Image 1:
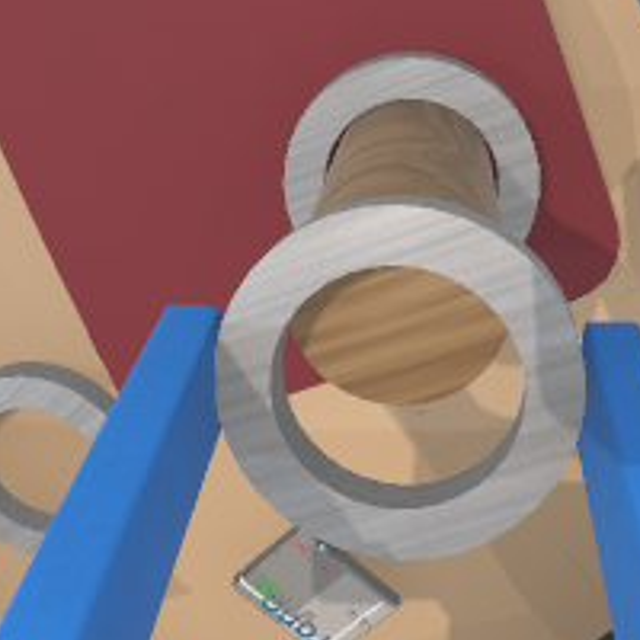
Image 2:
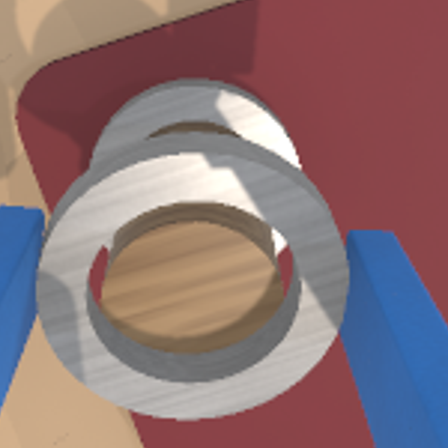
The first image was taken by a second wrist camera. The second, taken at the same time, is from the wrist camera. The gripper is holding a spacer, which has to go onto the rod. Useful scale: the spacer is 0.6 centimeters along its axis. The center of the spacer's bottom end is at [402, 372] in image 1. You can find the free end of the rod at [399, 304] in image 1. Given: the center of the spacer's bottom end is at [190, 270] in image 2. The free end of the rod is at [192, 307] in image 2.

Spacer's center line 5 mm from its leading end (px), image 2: [193, 290]
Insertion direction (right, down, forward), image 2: [0.04, -0.25, 0.97]
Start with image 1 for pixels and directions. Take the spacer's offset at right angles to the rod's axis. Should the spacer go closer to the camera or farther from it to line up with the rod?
Closer
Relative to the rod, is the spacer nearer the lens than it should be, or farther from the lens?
Farther
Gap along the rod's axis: 2.9 mm
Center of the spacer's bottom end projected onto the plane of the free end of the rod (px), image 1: [403, 361]
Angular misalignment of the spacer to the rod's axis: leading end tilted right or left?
Right
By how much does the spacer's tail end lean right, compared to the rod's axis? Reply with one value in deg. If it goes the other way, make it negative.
-5
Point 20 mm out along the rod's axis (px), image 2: [190, 382]
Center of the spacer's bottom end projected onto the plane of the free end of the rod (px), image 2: [191, 261]
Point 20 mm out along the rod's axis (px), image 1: [391, 387]
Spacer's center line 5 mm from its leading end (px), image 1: [397, 387]
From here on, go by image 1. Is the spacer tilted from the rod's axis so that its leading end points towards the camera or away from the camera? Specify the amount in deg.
Away, 7 degrees
